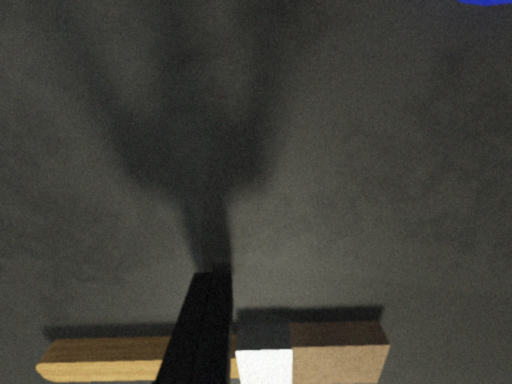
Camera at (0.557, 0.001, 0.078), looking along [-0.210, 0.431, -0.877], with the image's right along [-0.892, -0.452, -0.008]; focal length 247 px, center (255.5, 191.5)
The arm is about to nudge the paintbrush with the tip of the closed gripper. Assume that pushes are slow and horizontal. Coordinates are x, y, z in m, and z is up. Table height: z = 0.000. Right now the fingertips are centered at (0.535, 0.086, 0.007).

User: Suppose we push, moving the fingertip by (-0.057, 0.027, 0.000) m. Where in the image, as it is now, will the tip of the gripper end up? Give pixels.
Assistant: (297, 356)

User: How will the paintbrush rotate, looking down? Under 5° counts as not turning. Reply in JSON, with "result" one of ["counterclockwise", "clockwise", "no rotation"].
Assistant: {"result": "clockwise"}

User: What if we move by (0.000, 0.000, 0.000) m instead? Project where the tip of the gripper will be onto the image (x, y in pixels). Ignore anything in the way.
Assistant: (214, 289)
